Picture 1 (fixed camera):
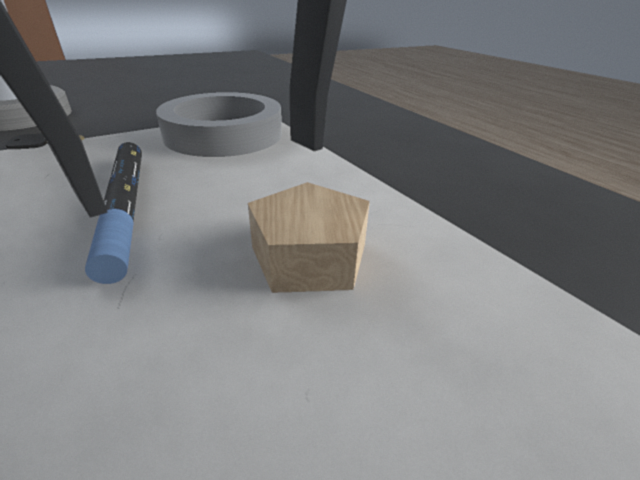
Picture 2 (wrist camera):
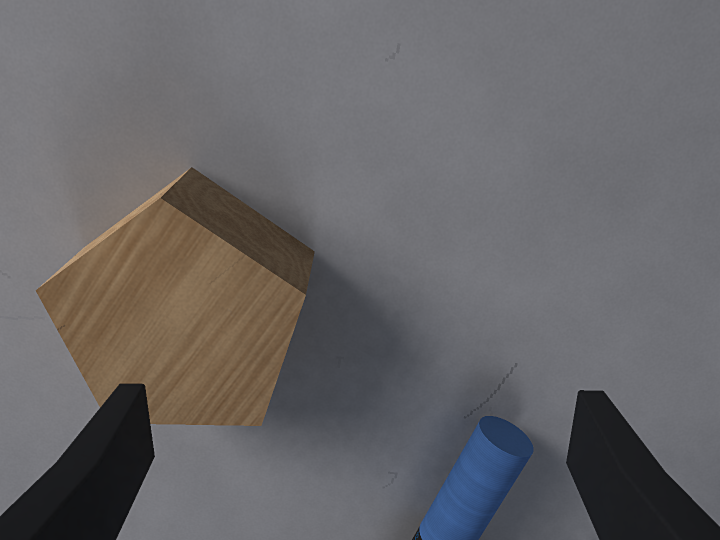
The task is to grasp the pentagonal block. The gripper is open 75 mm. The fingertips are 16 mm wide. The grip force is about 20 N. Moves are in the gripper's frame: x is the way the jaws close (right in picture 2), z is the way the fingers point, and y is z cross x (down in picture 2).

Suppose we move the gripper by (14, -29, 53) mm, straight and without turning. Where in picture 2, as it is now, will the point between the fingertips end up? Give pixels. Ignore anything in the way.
(421, 187)

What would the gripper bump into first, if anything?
The pentagonal block

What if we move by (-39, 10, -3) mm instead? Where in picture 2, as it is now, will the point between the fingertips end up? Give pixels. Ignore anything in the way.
(143, 476)

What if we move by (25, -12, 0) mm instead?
(510, 370)

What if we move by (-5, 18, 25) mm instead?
(337, 424)
